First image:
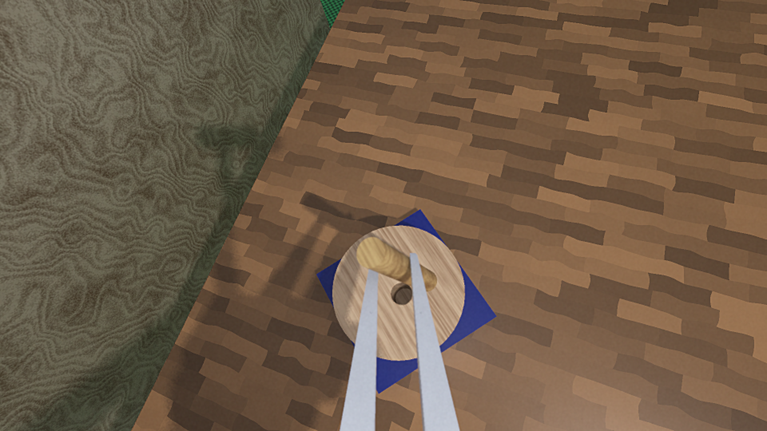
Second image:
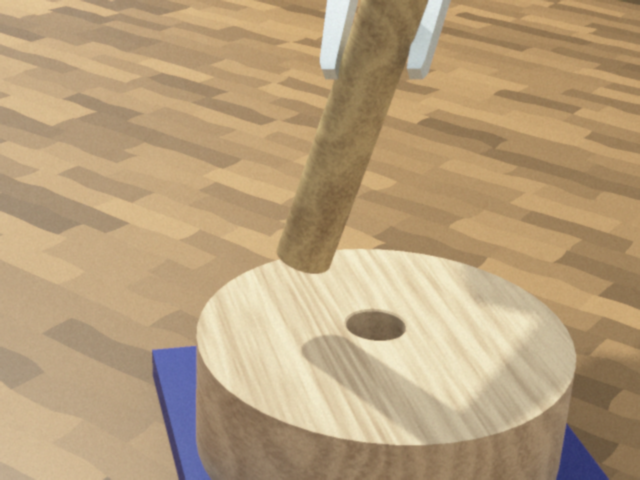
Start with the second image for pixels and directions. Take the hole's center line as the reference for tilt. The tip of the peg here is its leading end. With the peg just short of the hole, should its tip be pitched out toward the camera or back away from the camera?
Out toward the camera
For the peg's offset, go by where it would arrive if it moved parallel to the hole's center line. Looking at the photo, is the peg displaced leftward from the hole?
Yes
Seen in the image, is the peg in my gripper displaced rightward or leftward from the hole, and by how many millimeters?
Leftward, 17.4 mm
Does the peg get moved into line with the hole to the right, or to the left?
right
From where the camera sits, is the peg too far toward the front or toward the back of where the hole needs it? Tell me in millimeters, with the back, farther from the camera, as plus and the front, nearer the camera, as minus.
-0.9 mm
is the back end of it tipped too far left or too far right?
right
